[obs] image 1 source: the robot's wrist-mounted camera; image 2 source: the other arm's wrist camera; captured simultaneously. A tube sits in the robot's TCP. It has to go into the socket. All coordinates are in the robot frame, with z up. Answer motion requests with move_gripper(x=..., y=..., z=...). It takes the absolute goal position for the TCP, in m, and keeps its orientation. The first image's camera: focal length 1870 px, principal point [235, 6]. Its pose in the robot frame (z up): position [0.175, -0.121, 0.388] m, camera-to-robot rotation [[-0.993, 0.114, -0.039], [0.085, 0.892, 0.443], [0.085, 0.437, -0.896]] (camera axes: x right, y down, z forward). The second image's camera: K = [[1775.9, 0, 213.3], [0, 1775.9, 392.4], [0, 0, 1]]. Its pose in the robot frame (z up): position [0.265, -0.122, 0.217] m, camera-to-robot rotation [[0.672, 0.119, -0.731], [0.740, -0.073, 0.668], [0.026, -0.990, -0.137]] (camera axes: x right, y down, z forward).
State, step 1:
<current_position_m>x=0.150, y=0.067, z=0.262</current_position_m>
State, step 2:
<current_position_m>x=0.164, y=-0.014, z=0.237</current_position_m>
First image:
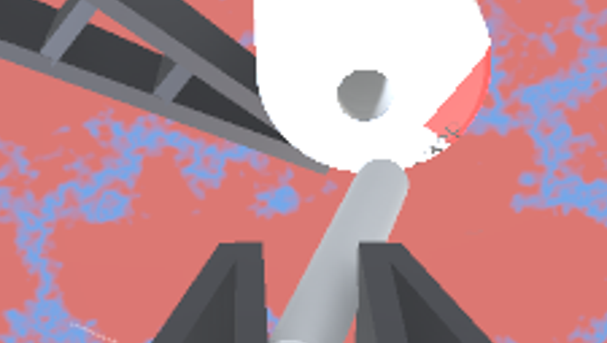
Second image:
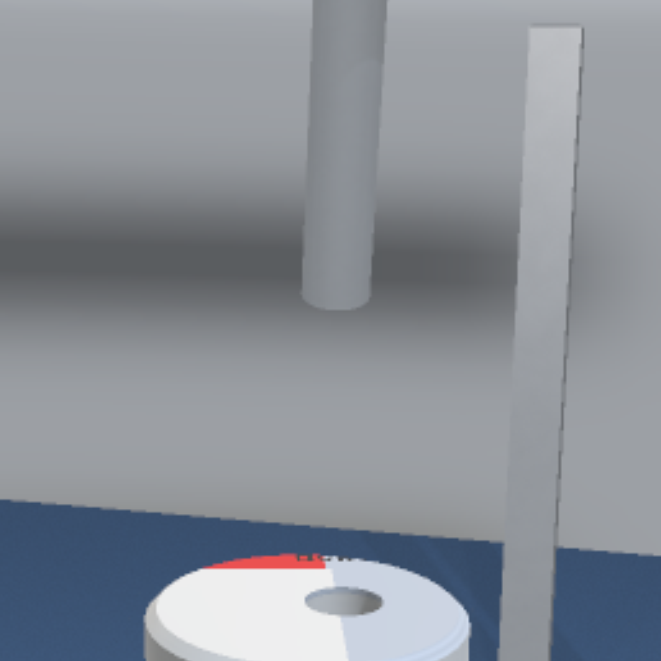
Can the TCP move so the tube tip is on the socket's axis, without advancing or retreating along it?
move_gripper(x=0.164, y=-0.012, z=0.237)

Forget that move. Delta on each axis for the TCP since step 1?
x=0.014, y=-0.081, z=-0.025
